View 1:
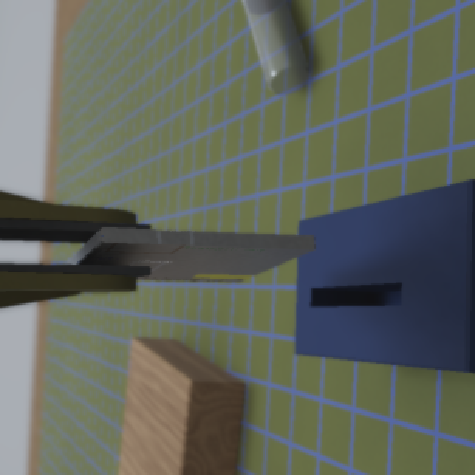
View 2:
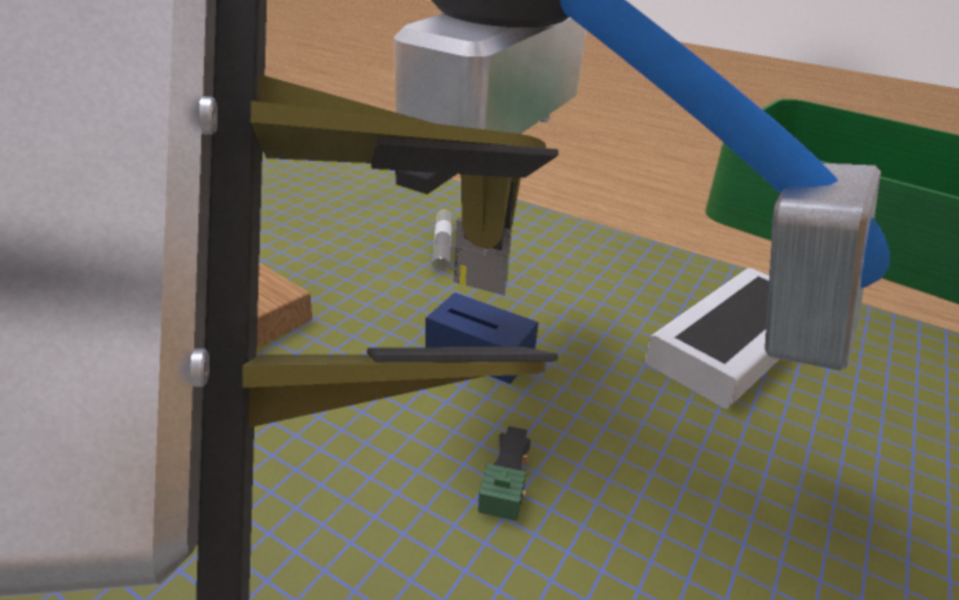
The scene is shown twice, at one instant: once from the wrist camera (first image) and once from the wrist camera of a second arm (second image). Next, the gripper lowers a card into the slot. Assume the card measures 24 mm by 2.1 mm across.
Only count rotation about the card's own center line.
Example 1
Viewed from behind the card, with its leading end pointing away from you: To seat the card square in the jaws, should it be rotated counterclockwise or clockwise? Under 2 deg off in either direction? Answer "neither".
clockwise

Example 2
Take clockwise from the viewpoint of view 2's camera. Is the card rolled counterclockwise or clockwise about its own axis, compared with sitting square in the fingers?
counterclockwise

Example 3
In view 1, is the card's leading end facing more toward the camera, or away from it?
away

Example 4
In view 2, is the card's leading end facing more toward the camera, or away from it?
away

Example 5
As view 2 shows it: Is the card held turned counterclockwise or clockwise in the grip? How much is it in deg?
9 deg counterclockwise
